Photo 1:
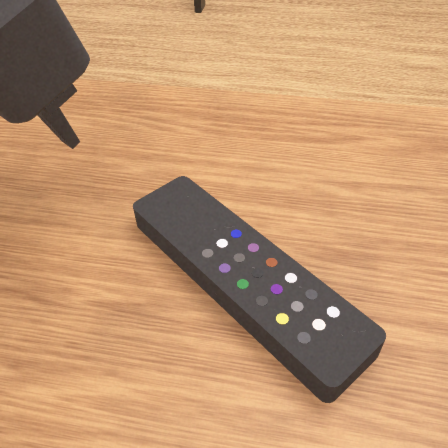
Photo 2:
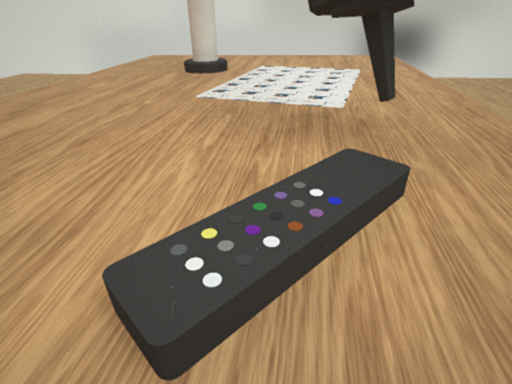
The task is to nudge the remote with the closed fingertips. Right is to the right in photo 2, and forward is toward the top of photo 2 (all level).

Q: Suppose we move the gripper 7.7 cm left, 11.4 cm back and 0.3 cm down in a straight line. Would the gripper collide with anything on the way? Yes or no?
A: No
